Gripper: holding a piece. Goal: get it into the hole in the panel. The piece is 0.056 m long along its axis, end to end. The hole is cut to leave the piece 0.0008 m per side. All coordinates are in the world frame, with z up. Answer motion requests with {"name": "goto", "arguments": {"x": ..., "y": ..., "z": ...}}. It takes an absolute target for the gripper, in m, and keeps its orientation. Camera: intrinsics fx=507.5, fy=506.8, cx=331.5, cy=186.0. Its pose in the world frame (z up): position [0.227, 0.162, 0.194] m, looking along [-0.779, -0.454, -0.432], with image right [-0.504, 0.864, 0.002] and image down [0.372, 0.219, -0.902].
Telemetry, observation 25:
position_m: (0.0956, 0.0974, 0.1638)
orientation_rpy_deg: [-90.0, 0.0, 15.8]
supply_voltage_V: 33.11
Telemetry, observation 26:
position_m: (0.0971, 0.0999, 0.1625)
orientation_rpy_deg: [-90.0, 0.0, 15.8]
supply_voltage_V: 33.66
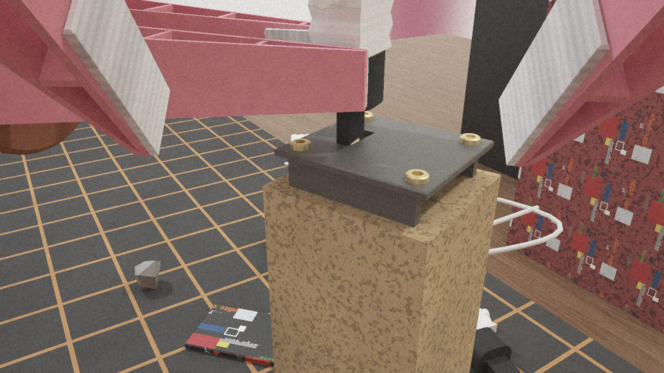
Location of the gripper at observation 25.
(0.0956, 0.0974, 0.1638)

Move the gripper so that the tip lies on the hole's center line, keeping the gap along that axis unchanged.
{"name": "goto", "arguments": {"x": 0.0941, "y": 0.1002, "z": 0.1625}}
